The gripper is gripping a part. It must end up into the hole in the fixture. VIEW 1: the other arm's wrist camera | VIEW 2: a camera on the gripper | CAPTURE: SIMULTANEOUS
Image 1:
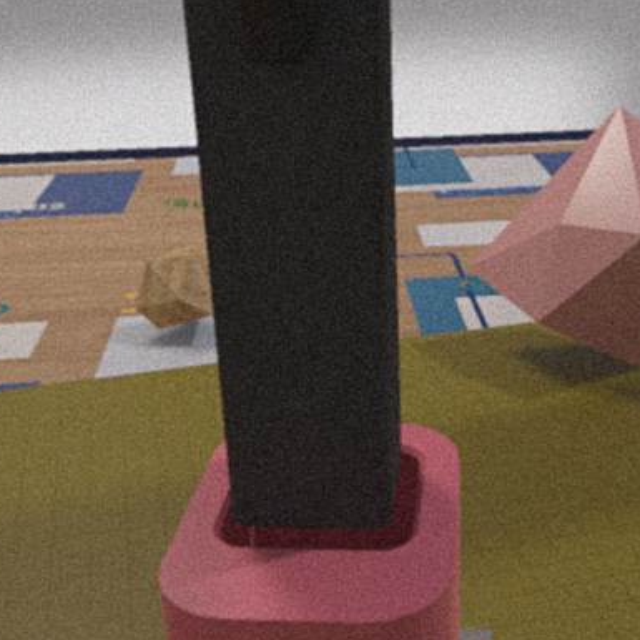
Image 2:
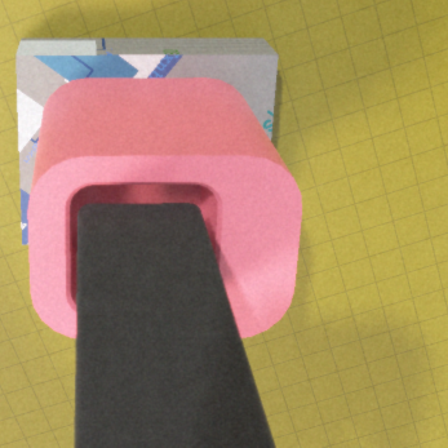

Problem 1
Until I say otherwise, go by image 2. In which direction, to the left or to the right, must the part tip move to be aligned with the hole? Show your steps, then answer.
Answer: Leading end at (138, 255), hole at (142, 252)
Gap along the axis ≈ 0.2 mm
Pushed straight in, it lands at (138, 255)
Its miss has a component of 4.9 px to the left
Scale that way ≈ 5.11 px/mm
Offset = 4.9 / 5.11 = 1.0 mm
Answer: right
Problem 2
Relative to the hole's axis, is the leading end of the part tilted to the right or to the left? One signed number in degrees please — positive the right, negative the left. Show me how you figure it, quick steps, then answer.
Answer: Leading end at (138, 255)
30 mm back along its center line: (151, 354)
If it were straight, that would be at (151, 354)
The difference has a component of 0.0 px to the left
At about 6.31 px/mm, that's 0.0 / 6.31 = 0.0 mm
Its back end leans asin(0.0 / 30) = 0° that way
Answer: 0
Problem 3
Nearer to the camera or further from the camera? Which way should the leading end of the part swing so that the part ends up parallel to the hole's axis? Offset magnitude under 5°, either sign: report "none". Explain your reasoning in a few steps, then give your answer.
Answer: Leading end at (138, 255)
30 mm back along its center line: (151, 354)
If it were straight, that would be at (151, 354)
The difference has a component of 0.1 px further from the camera
At about 5.28 px/mm, that's 0.1 / 5.28 = 0.0 mm
Its back end leans asin(0.0 / 30) = 0° that way
Answer: none
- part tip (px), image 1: (321, 487)
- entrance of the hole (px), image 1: (324, 491)
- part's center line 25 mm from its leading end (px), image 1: (313, 341)
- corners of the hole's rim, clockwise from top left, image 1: (253, 443), (422, 446), (410, 548), (211, 543)
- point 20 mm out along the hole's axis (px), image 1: (318, 375)
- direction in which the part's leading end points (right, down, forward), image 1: [0.01, 0.93, 0.38]
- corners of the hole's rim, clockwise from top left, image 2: (69, 186), (219, 186), (212, 314), (70, 315)
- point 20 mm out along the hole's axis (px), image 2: (151, 312)
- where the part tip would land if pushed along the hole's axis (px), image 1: (321, 488)
